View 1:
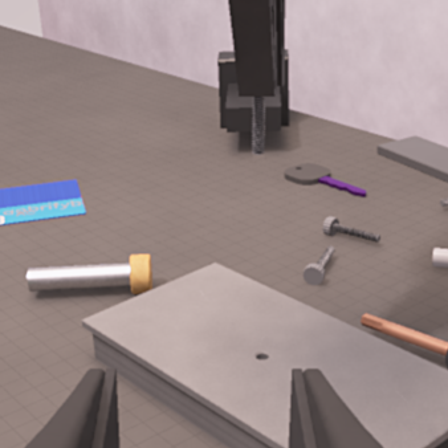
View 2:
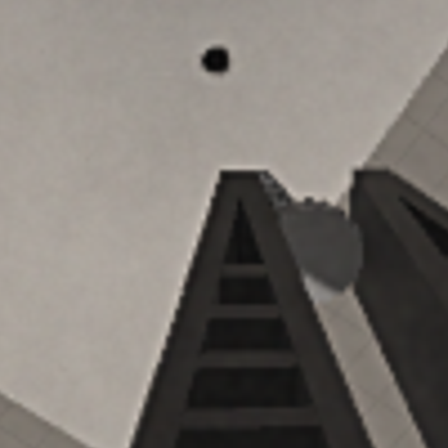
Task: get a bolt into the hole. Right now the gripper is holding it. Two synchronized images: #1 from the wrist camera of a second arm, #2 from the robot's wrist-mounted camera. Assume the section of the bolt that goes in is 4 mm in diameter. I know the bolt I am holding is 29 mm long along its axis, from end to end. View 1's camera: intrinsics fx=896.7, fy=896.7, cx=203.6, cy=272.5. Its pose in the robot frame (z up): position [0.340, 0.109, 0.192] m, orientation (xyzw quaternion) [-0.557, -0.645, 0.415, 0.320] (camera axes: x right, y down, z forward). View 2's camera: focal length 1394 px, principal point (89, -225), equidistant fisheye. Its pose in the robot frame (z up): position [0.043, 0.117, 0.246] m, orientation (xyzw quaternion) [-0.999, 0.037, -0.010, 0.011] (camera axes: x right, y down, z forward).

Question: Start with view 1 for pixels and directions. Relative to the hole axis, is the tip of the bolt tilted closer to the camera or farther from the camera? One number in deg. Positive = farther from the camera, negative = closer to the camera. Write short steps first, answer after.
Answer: Tip at (258, 152)
10 mm back along its center line: (258, 123)
If it were straight, that would be at (257, 123)
The difference has a component of 0.4 px closer to the camera
At about 0.95 px/mm, that's 0.4 / 0.95 = 0.4 mm
Its tail end leans asin(0.4 / 10) = 2° that way, so its tip points farther from the camera
Final answer: 2
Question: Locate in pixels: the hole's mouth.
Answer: (262, 355)
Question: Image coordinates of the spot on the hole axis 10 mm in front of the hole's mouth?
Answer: (261, 331)
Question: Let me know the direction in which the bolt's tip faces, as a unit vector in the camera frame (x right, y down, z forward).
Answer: [0.02, 0.87, 0.49]
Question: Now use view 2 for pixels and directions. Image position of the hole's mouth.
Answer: (216, 61)
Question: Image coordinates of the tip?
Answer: (259, 185)
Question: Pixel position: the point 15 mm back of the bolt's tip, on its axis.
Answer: (285, 218)
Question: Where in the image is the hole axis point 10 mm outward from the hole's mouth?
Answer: (223, 72)
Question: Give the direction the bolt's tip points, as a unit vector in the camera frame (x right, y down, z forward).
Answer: [-0.06, 0.06, 1.00]
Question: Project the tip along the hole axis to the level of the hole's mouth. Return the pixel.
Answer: (195, 63)
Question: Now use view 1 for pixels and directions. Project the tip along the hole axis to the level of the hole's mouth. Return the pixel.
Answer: (263, 350)
